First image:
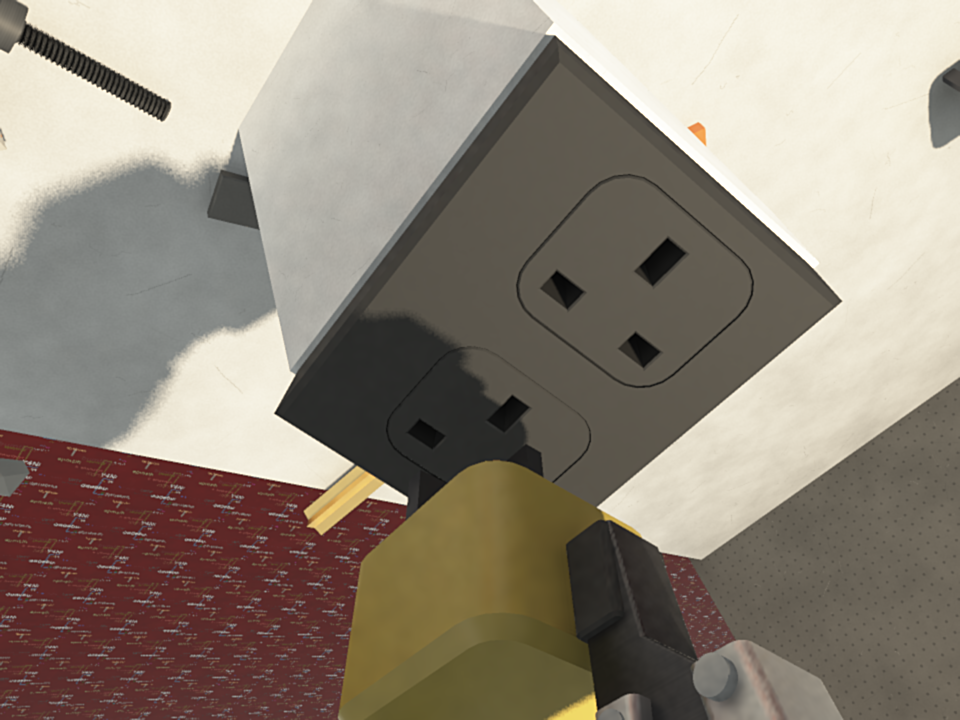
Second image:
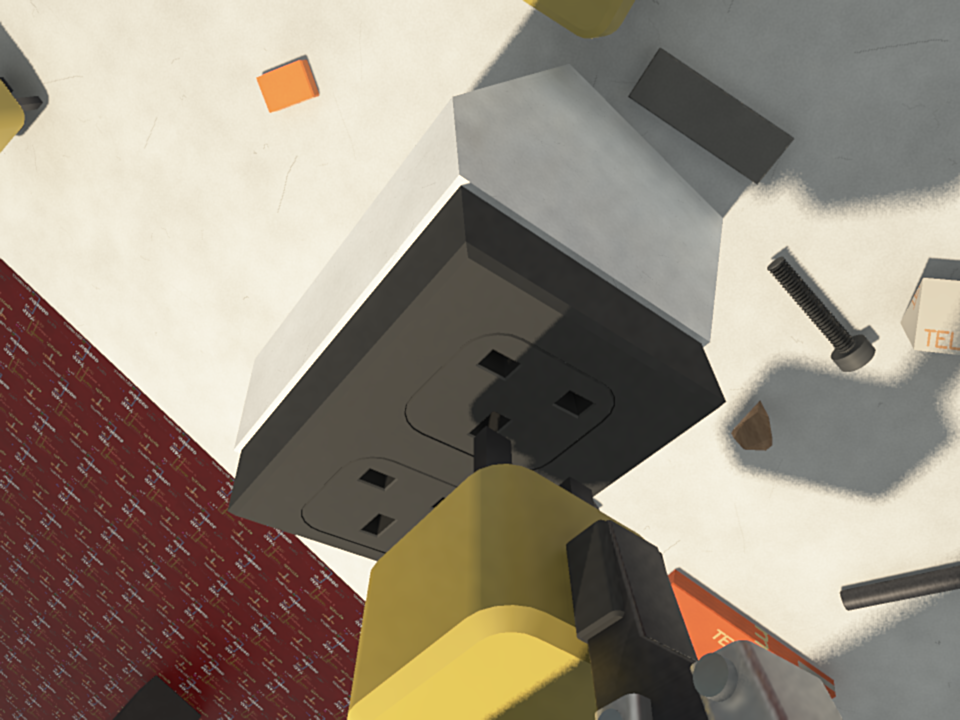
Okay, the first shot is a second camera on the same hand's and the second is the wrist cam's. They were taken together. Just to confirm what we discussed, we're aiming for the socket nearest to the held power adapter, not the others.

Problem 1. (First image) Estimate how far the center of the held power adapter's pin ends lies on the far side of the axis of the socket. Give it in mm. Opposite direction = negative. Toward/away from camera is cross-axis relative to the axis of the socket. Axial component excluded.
-3.5

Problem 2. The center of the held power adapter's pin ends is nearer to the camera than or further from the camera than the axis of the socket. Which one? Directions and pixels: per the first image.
nearer

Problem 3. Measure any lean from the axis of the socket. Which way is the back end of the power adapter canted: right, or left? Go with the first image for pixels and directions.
It's canted right.

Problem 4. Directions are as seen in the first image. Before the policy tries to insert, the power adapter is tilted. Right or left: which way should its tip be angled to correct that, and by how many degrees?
Right, 4 degrees

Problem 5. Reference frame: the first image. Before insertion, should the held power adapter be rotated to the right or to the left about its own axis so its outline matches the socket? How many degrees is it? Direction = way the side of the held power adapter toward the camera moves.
0°

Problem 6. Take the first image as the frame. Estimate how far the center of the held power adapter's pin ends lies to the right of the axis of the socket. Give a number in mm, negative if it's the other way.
2.8

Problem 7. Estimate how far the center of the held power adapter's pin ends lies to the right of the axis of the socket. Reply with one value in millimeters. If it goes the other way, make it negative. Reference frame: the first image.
2.8

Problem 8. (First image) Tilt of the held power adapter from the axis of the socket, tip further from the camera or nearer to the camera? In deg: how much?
nearer, 9°

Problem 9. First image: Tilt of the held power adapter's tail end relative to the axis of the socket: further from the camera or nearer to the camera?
further

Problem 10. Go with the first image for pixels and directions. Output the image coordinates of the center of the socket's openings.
[487, 435]

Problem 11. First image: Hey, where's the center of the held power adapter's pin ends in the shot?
[497, 477]

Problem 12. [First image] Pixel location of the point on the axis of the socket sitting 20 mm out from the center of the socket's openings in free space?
[482, 491]

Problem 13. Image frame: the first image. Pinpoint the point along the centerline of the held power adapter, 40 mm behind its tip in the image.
[502, 659]

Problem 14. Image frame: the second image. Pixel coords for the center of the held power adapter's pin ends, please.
[504, 488]

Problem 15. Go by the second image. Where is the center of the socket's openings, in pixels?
[510, 409]

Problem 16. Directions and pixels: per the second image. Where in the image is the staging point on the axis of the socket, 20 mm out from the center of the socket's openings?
[519, 481]

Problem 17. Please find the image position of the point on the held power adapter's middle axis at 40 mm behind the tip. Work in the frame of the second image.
[511, 663]

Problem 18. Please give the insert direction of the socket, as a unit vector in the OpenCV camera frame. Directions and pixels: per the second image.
[-0.06, -0.70, 0.71]

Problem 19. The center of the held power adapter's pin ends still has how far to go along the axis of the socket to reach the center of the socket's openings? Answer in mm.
19.3 mm

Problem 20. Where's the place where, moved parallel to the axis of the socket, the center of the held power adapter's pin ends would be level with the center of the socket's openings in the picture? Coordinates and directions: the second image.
[497, 420]

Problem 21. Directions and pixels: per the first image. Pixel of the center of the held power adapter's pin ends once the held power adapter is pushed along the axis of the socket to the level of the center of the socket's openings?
[500, 424]
